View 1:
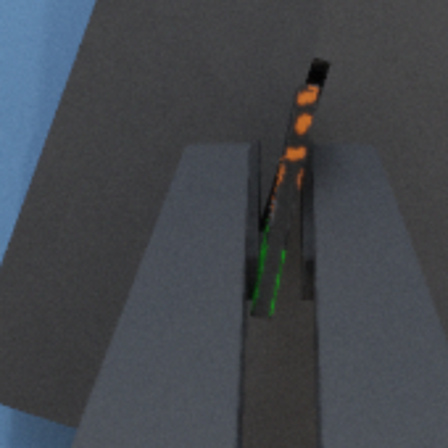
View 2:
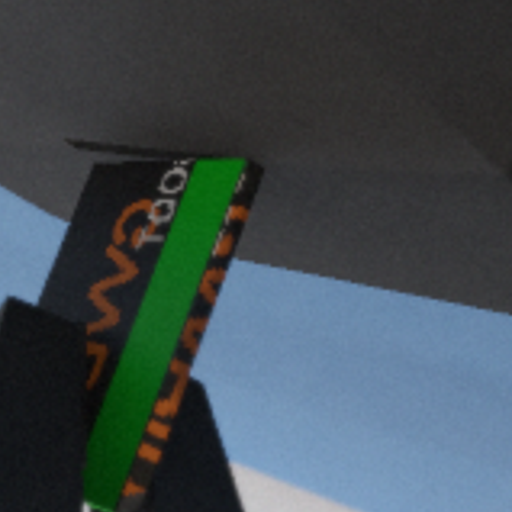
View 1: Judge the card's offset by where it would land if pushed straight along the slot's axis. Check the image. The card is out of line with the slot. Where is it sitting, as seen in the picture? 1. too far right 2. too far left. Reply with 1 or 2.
2

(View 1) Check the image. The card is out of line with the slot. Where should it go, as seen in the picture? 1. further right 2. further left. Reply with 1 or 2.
1

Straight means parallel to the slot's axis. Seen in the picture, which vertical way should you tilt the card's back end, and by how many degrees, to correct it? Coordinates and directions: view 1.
Up, 3.0°

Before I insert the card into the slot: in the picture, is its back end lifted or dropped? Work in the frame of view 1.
Dropped

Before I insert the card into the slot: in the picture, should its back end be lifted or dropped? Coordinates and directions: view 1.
Lifted

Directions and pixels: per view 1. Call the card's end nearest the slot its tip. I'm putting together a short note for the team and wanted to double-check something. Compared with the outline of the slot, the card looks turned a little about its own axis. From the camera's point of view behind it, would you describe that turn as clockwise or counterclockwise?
Counterclockwise

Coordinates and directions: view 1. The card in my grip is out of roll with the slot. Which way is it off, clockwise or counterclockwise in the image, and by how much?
Counterclockwise, by 6.0°.

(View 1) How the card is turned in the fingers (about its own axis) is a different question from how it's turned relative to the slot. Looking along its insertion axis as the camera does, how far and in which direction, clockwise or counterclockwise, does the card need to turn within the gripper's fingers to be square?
It needs to turn 11.8° counterclockwise in the fingers.

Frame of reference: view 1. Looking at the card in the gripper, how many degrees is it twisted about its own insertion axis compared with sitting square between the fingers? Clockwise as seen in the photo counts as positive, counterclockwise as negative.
11.8°

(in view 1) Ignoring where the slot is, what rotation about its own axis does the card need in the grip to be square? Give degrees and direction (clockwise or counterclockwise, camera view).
11.8° counterclockwise

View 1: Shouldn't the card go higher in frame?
Yes

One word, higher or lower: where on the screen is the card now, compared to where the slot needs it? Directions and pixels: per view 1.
lower

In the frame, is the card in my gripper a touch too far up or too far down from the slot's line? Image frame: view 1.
down
